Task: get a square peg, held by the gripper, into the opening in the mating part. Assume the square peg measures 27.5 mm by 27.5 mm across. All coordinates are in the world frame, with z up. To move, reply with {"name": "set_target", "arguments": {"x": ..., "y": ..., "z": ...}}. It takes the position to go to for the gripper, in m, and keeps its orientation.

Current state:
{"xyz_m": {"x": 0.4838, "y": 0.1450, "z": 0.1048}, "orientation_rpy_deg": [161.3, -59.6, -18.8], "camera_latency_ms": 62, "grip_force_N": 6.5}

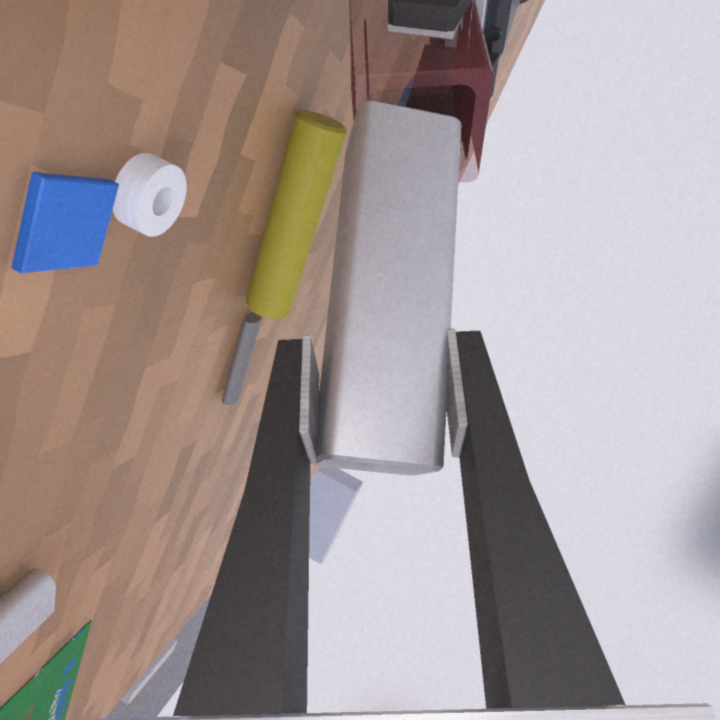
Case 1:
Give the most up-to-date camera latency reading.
62 ms
